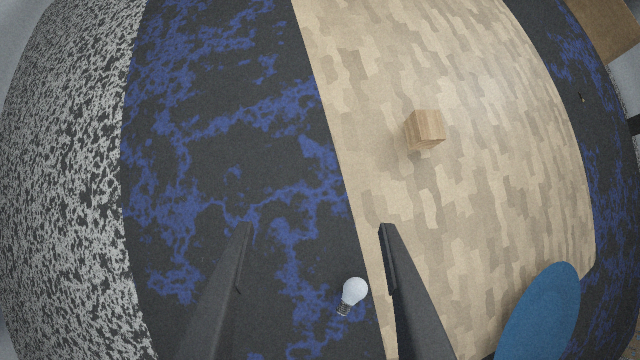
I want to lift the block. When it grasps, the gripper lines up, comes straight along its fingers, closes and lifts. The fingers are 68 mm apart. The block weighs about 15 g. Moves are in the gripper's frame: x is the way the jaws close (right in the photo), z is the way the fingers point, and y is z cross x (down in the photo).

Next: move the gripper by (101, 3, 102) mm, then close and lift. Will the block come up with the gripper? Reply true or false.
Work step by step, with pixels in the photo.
Open fingertips: (392, 137) and (456, 141)
Their height above the table: 20 mm
Way in: clear.
The fingers overlap it by 10 mm from their tips.
Width at the pads: 26 mm
Once gripped, the pads press on it head-on.
Weight: about 15 g
Center of mass: (423, 130)
The pads can hold that.
Answer: true
